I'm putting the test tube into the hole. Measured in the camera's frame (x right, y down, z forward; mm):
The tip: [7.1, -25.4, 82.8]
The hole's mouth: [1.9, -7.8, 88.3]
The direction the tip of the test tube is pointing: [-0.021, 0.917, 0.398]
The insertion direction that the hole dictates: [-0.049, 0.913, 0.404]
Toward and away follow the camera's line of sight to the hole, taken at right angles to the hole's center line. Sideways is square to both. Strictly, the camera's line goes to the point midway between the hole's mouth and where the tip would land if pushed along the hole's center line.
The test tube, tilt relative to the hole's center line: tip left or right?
right

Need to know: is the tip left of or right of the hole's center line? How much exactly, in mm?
right, 4 mm

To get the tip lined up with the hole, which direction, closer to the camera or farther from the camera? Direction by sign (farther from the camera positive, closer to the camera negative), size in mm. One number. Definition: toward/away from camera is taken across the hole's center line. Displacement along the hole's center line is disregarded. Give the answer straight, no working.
-2
